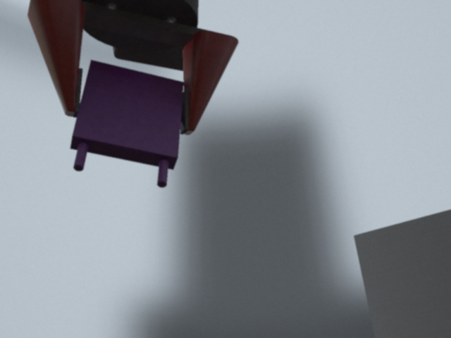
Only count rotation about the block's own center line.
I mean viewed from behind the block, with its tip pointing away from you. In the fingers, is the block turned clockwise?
Yes

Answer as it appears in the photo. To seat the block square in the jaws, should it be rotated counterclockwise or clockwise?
Clockwise
